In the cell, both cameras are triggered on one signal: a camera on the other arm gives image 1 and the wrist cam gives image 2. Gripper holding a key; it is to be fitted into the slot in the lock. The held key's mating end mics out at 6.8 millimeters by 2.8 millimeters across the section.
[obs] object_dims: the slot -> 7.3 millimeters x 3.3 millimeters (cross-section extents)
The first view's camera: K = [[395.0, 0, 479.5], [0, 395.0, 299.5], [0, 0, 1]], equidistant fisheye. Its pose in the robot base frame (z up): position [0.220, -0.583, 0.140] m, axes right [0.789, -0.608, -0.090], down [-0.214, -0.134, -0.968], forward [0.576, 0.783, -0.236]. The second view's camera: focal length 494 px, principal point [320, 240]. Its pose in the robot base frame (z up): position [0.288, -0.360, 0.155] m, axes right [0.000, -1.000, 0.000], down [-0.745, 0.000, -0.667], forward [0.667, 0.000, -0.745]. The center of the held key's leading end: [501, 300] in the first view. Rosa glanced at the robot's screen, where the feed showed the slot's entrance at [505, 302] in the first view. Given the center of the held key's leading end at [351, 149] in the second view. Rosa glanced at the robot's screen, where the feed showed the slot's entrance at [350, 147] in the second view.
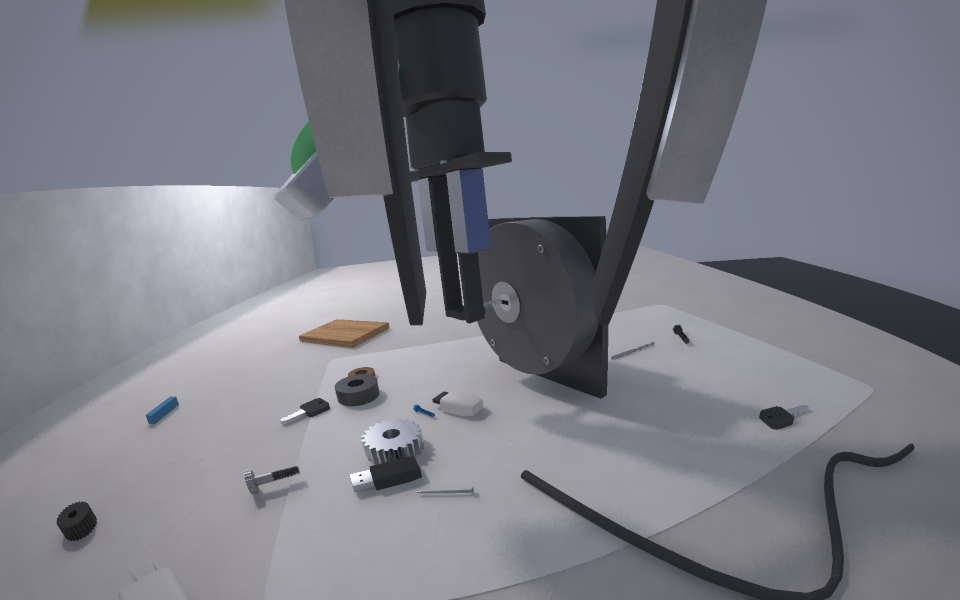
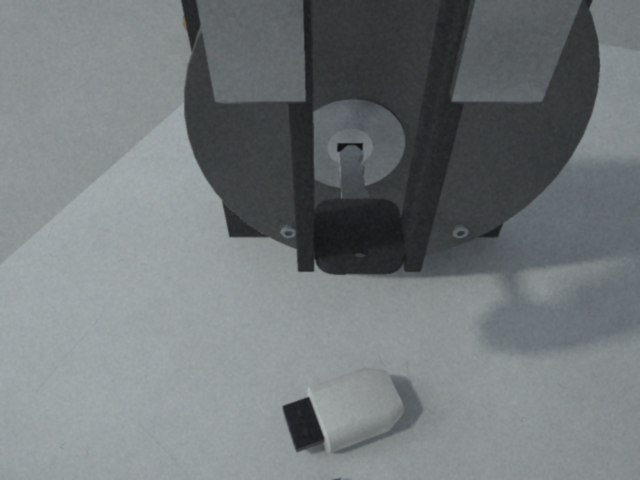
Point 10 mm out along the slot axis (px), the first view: [494, 305]
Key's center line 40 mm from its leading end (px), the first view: [456, 315]
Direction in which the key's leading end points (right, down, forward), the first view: [0.78, -0.24, 0.58]
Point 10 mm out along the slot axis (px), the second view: [351, 170]
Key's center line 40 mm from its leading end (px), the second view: [360, 264]
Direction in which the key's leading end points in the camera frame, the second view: [-0.01, -0.76, 0.65]
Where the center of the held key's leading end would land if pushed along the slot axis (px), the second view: [350, 141]
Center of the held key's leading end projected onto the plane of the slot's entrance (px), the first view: [505, 299]

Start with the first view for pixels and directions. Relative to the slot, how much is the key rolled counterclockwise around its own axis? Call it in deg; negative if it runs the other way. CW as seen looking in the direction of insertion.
0.0
